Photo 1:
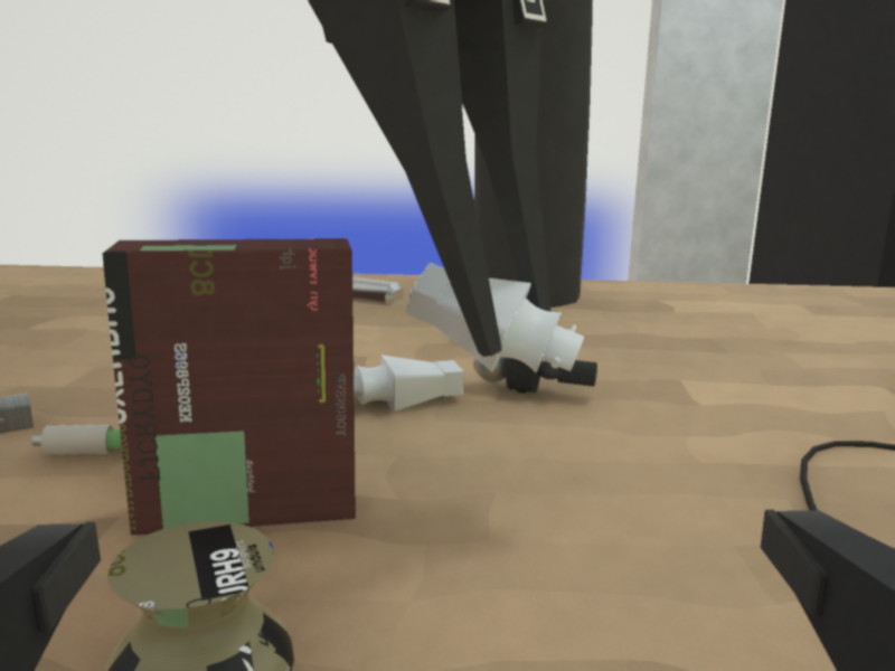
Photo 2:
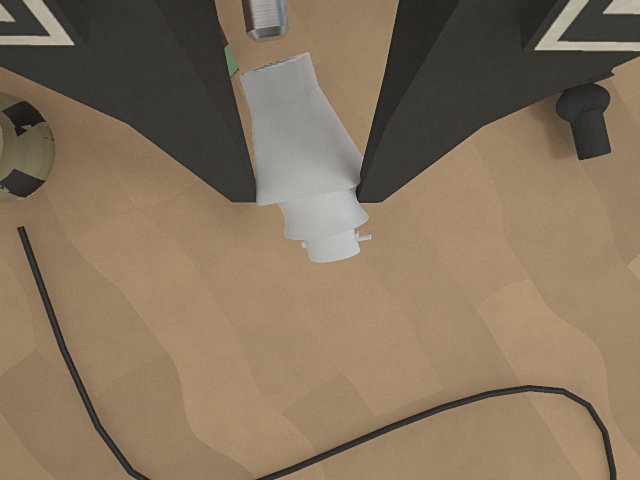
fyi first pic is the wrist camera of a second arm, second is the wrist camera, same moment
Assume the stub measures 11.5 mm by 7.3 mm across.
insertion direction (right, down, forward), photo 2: [-0.15, -0.99, -0.08]
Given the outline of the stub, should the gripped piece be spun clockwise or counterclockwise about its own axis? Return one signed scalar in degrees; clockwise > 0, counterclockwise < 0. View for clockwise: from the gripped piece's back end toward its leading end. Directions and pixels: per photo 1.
22
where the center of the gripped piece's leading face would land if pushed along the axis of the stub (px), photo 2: [269, 35]
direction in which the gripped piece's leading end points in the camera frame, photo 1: [-0.91, -0.38, 0.14]
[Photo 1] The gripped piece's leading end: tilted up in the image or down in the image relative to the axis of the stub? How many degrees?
up, 15°
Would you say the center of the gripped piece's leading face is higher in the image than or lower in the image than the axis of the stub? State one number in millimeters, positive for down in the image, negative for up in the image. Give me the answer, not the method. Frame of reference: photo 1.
-3.1
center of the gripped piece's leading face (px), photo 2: [274, 63]
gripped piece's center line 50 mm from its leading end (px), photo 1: [559, 346]
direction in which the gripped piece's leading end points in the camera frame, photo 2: [-0.29, -0.88, -0.39]
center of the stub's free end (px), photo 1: [398, 295]
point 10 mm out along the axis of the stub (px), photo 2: [275, 78]
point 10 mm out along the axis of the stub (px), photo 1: [425, 298]
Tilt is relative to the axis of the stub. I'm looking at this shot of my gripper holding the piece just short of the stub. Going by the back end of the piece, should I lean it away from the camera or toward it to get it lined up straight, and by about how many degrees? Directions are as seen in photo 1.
Toward the camera, 14°
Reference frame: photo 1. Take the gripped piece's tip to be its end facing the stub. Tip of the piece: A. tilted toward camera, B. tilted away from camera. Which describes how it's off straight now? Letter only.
A
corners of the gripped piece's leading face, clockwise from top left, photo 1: [430, 261], [423, 288], [405, 315], [411, 288]
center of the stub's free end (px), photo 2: [269, 39]
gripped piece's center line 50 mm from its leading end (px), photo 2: [329, 236]
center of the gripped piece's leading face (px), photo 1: [417, 288]
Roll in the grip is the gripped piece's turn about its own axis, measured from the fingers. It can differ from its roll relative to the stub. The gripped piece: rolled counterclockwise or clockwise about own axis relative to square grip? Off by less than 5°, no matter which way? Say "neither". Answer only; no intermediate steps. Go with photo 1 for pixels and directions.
counterclockwise
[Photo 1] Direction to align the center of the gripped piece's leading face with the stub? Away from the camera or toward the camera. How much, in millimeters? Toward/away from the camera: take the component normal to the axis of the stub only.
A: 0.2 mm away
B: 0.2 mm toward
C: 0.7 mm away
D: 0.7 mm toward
C
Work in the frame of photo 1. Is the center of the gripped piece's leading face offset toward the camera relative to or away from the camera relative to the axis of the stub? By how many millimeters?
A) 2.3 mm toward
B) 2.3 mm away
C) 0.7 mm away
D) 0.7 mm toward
D
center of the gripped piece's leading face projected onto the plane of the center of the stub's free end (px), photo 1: [398, 285]
